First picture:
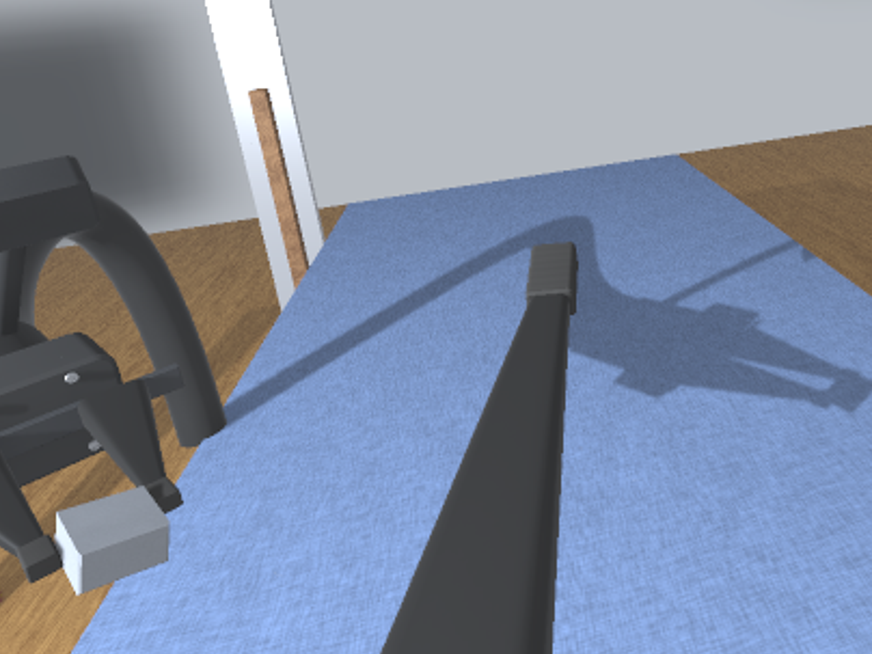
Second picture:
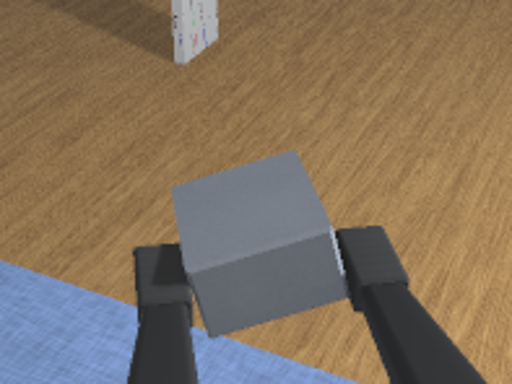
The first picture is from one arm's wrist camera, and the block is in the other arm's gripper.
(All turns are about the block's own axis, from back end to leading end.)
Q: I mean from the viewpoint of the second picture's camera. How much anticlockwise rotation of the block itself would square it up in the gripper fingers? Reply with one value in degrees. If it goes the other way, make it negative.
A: -14

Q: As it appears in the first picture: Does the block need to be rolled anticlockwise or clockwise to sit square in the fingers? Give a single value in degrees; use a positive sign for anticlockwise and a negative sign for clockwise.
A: 14

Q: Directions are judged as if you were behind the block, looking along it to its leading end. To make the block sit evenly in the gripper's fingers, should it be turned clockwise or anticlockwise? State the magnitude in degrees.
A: 14 deg clockwise

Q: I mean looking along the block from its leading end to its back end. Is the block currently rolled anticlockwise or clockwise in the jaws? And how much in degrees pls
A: 14 deg clockwise
